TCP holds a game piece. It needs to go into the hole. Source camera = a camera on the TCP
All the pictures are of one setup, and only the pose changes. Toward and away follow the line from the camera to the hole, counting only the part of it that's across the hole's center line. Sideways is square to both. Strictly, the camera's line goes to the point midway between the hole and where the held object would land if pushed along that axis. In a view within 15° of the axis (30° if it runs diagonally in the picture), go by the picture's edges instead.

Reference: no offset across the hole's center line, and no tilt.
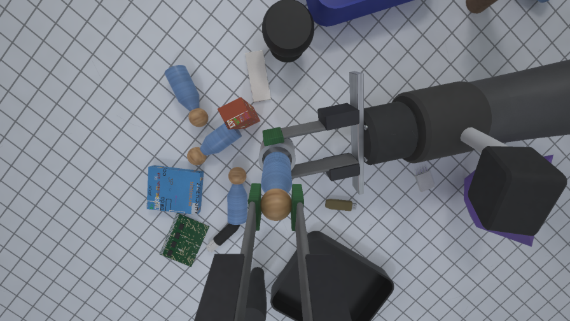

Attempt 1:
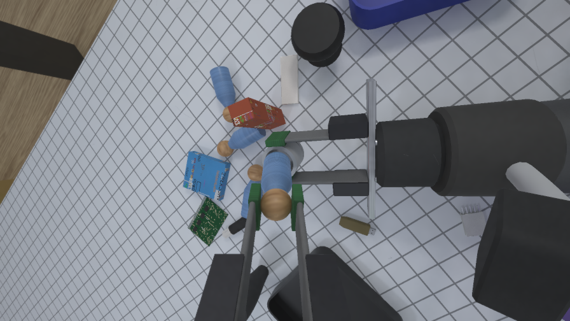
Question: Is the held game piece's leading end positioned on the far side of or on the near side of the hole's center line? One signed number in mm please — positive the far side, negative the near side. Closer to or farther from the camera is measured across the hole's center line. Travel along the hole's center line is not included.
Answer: -1.7
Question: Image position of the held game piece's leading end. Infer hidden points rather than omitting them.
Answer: (277, 163)
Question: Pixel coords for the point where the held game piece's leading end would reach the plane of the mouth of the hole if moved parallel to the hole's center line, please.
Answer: (278, 161)
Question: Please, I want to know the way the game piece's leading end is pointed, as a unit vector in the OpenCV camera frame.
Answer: [-0.02, -0.47, 0.88]

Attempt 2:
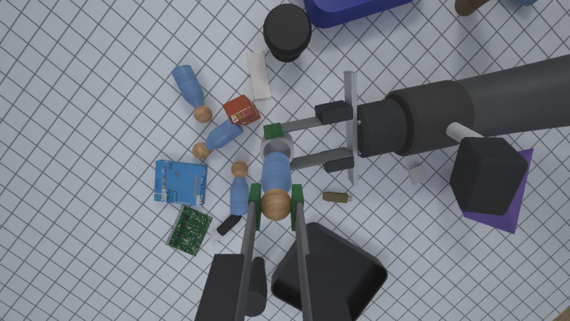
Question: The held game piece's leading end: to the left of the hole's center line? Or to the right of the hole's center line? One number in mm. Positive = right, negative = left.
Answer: -0.3
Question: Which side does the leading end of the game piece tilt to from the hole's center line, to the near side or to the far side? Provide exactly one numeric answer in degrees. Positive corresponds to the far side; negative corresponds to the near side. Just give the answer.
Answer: 0.1
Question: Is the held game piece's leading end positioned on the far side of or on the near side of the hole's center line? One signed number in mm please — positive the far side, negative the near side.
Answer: -1.3
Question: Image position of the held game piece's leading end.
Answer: (276, 163)
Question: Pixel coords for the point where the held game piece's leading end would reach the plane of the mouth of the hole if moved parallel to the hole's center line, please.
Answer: (276, 152)
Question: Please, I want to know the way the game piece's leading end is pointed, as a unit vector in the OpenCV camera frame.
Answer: [-0.03, -0.47, 0.88]

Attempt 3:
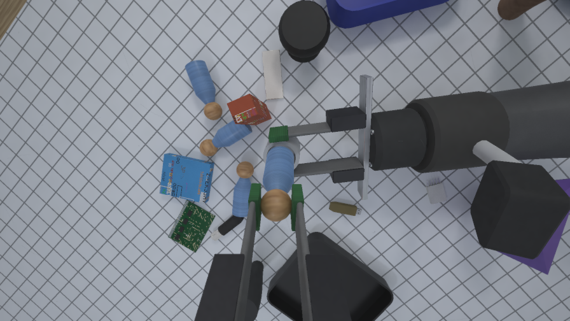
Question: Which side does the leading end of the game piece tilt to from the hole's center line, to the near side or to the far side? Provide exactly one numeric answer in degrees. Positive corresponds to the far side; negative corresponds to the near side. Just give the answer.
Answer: -6.0
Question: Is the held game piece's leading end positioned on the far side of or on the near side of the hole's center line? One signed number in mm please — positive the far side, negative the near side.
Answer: -6.5
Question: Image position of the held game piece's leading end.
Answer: (280, 157)
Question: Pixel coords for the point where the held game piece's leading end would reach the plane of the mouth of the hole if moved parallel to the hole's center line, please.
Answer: (281, 151)
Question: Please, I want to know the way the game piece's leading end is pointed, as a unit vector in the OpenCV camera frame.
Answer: [0.03, -0.57, 0.82]

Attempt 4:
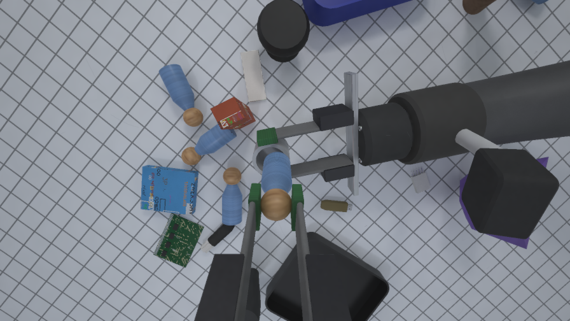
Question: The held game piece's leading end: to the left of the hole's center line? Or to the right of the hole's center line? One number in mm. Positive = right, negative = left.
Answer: 5.8
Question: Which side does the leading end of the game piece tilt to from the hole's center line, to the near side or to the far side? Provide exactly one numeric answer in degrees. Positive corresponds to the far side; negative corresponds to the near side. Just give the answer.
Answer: 0.0
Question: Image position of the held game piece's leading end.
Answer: (277, 163)
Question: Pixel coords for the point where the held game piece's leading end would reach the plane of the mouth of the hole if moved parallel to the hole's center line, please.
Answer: (277, 161)
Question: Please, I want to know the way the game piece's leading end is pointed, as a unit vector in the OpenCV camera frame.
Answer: [-0.02, -0.47, 0.88]

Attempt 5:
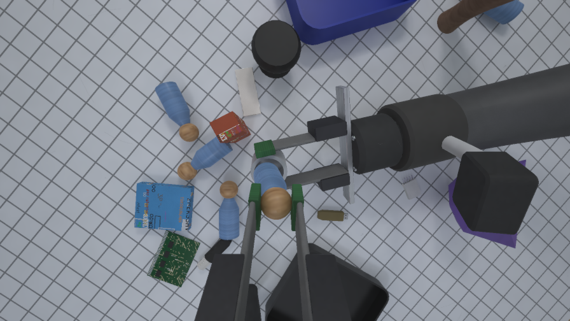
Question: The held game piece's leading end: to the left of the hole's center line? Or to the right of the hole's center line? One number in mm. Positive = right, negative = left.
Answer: -2.5
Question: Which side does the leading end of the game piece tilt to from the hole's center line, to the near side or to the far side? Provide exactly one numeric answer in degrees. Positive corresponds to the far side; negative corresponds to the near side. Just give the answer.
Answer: 8.2
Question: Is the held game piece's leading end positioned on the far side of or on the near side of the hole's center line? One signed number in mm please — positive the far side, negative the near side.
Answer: -0.3
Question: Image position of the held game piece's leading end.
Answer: (266, 174)
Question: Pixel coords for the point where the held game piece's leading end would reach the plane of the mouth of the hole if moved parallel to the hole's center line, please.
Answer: (266, 172)
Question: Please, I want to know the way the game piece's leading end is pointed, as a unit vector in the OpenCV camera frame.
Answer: [-0.19, -0.27, 0.94]

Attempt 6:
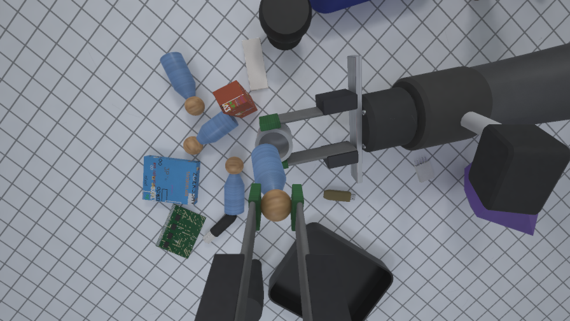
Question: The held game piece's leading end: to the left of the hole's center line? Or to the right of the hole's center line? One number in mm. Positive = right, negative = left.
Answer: -7.7
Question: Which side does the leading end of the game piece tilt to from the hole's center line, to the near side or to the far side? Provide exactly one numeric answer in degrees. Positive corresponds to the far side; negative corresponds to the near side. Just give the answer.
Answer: -9.8
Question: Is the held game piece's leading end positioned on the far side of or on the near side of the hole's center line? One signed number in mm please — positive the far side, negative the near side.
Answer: 3.9
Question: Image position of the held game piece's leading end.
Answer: (264, 154)
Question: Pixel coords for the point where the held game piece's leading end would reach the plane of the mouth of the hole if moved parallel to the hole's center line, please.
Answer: (265, 149)
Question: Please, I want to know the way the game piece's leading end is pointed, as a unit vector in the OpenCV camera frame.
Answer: [-0.20, -0.62, 0.76]

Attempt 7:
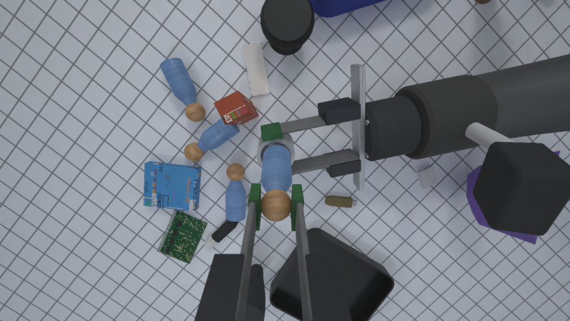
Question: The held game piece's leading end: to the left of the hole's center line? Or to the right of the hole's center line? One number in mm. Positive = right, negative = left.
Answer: 1.1
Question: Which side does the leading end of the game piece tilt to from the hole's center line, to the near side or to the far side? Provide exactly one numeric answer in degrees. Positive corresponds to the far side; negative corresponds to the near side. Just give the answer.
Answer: -7.6
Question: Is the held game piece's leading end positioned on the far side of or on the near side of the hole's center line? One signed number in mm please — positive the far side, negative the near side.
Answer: -2.2
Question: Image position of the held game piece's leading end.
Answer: (277, 156)
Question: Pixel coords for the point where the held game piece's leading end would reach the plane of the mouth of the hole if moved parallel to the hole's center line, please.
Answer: (277, 154)
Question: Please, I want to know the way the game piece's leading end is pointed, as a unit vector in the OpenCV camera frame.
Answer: [-0.02, -0.60, 0.80]
